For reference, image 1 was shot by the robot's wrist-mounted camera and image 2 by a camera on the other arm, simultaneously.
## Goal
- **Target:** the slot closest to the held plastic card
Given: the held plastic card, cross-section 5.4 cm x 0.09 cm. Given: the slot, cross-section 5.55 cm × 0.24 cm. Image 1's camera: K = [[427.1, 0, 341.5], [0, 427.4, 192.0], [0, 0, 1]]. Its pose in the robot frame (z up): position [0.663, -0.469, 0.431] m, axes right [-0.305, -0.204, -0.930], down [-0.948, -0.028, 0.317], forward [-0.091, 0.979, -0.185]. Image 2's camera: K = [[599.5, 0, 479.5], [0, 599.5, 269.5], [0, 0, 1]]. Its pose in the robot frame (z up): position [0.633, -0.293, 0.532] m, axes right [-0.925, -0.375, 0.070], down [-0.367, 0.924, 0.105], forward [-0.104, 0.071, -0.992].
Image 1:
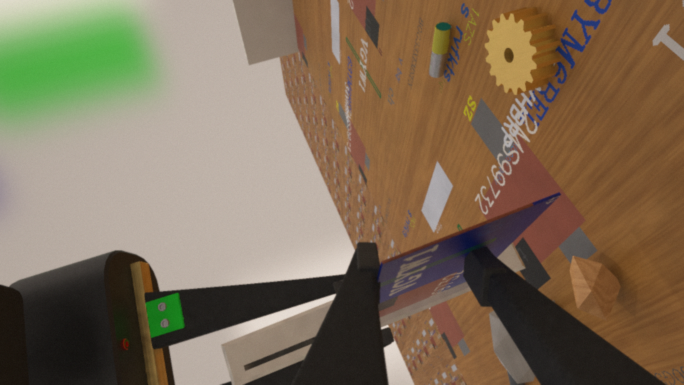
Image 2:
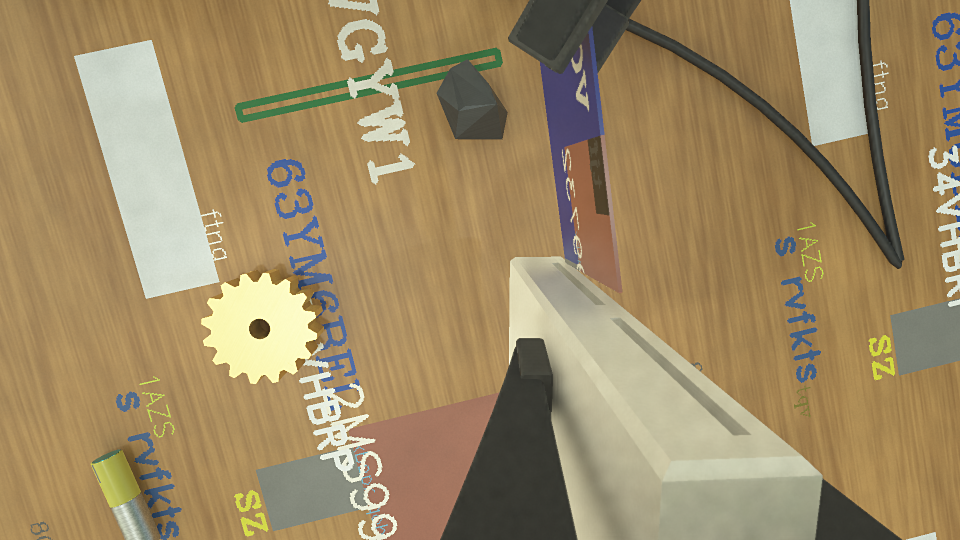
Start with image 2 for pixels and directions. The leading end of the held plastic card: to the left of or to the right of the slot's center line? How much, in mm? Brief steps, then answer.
Tip at (589, 275), slot at (574, 280)
Gap along the axis ≈ 3.6 mm
Pushed straight in, it lands at (588, 289)
Its miss has a component of 14.7 px right
Scale that way ≈ 3.72 px/mm
Offset = 14.7 / 3.72 = 4.0 mm
Answer: Right, 4.0 mm
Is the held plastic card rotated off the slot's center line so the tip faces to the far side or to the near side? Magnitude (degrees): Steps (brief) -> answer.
If it were straight, the held plastic card would be seen about 79° from end-on
It's seen about 80° from end-on
Its tail end leans 80 - 79 = 1° to the far side, so its tip points to the near side
Answer: Near side, 1 degree
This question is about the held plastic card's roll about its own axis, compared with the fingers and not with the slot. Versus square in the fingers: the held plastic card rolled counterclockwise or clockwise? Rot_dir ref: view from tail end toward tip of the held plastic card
Counterclockwise
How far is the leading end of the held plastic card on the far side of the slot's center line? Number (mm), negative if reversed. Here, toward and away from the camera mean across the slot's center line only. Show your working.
Image 2: tip at (589, 275), slot at (574, 280)
Image 1: tip at (422, 299), slot at (441, 287)
Let g be the gap along the axis, d the offset away from image 2's camera, and s the offset to the right in image 2
s ≈ 4.0 mm
In image 2 it looks 1.4 mm out along the axis: 0.98 g + 0.21 d = 1.4
In image 1 it looks -9.8 mm out along the axis: 0.23 g + 0.94 d - 0.26 s = -9.8
Solving: g = 3.6 mm, d = -10.2 mm
Answer: -10.2
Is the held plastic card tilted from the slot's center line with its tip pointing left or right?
Right
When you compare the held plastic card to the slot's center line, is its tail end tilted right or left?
Left
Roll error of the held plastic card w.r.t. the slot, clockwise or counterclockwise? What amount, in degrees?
0 degrees
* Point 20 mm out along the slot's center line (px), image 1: (451, 283)
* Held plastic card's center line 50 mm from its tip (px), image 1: (446, 266)
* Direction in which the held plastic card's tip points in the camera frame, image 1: [0.01, 0.45, 0.89]
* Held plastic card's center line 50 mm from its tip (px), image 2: (565, 80)
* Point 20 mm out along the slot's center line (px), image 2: (576, 209)
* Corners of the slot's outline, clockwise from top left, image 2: (551, 262), (558, 262), (605, 304), (595, 305)
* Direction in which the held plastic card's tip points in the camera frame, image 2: [0.15, 0.98, 0.14]
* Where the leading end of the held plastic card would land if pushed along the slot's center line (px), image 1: (421, 299)
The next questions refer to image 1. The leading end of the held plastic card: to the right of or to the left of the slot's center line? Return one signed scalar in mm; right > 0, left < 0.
-9.7
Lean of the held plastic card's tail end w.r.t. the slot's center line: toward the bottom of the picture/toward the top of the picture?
Up
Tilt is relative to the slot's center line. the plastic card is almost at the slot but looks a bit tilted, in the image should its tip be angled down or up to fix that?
its tip should be angled up.
